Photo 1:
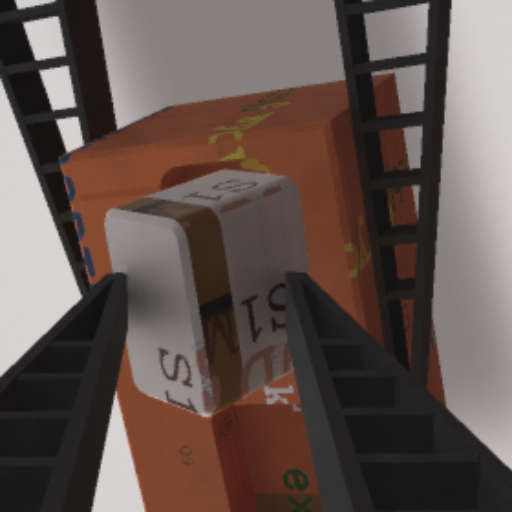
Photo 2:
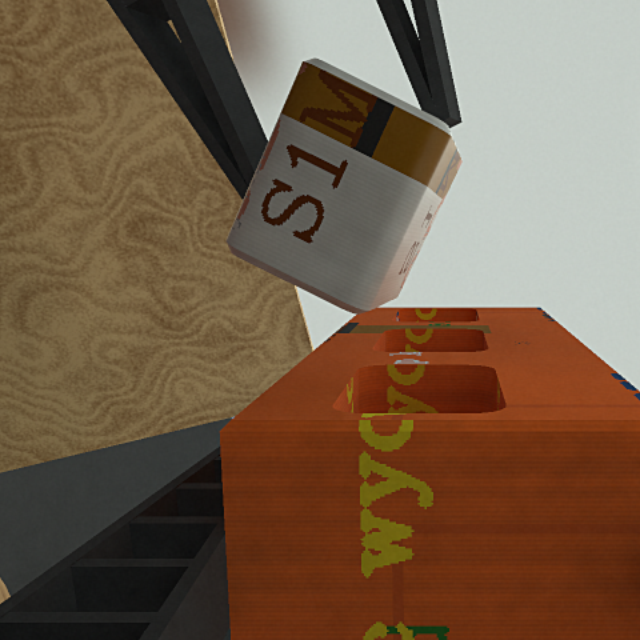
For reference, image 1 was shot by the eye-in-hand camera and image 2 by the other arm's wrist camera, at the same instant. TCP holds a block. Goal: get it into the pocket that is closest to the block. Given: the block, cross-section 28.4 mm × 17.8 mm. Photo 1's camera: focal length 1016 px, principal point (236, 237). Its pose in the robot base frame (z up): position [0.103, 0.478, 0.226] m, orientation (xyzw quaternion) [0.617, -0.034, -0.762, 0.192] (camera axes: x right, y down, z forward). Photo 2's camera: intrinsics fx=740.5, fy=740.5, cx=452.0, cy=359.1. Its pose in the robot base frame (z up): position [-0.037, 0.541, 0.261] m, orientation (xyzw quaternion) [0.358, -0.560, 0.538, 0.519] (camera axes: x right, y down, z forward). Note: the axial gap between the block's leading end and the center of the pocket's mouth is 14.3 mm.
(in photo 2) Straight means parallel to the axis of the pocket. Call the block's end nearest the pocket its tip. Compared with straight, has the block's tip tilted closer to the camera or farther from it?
Farther from the camera.

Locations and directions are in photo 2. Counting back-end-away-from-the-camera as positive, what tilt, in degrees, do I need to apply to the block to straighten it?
3.7 degrees

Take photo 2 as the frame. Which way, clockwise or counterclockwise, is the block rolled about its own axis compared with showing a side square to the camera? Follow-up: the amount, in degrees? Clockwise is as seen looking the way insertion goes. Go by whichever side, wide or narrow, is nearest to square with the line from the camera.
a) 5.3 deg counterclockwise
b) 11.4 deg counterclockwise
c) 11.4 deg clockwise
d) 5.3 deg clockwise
c

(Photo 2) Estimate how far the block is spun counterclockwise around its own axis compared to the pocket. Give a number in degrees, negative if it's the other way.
-3.9

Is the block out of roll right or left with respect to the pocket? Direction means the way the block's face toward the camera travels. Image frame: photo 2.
Left

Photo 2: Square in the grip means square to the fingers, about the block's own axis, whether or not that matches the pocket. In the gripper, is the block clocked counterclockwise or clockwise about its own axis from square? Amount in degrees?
Counterclockwise, 12.6 deg

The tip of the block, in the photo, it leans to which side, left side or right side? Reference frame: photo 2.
left

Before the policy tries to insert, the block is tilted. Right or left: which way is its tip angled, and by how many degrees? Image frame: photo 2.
Left, 25.8 degrees

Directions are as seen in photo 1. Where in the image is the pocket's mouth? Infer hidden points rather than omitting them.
(228, 252)

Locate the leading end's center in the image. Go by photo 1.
(270, 262)

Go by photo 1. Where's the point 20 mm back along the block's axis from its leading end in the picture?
(169, 307)

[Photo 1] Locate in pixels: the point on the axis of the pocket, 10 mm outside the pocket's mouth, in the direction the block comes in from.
(206, 271)

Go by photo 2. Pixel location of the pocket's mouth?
(423, 385)

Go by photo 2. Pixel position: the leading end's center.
(319, 278)

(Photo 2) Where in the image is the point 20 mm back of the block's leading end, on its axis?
(386, 132)

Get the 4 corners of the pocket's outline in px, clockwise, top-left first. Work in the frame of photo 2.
(360, 364), (493, 364), (509, 413), (327, 413)

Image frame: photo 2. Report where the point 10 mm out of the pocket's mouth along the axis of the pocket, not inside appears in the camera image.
(422, 310)

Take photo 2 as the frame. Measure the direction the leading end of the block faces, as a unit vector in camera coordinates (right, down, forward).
[-0.44, 0.88, 0.16]

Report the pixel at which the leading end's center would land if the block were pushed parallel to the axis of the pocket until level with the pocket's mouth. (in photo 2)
(323, 388)

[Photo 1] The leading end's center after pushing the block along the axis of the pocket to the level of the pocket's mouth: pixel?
(299, 233)
